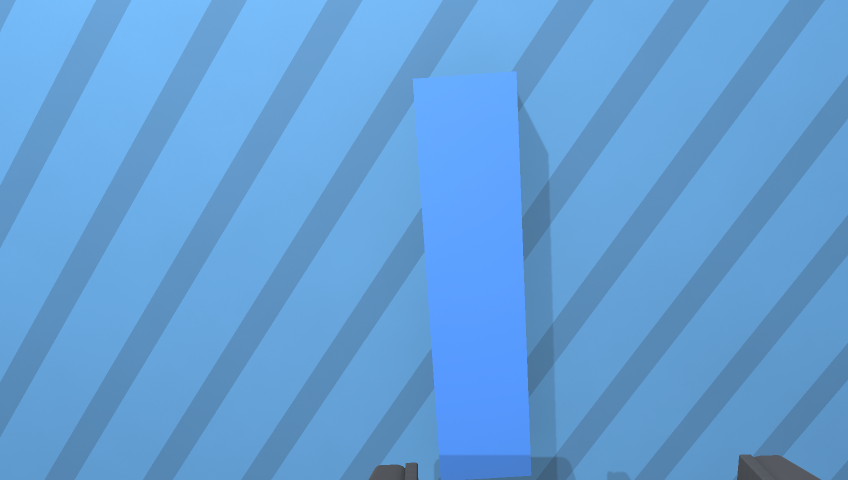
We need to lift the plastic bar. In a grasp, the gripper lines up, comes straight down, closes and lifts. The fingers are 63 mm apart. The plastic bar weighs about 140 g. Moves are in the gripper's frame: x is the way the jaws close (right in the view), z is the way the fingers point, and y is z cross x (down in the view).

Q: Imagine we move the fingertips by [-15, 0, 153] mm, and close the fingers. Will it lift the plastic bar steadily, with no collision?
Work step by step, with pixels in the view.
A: Open fingertips: [389, 280] and [527, 276]
Their height above the table: 6 mm
Way in: clear.
The fingers overlap it by 16 mm from their tips.
Width at the pads: 41 mm
Once gripped, the pads press on it head-on.
Weight: about 140 g
Center of mass: [473, 283], 2 mm horizontally from the middle of where it's gripped
The pads can hold that.
Answer: Yes.

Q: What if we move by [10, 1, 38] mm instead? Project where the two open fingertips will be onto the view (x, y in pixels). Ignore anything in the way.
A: [457, 396] and [696, 390]

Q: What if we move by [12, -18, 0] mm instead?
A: [477, 393] and [805, 384]

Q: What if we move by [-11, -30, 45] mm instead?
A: [376, 278] and [615, 272]

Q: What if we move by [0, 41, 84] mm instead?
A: [423, 443] and [602, 438]

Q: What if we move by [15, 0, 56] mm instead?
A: [472, 365] and [688, 359]

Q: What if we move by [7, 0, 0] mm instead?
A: [454, 479] and [772, 471]

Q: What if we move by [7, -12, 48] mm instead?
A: [442, 336] and [671, 330]
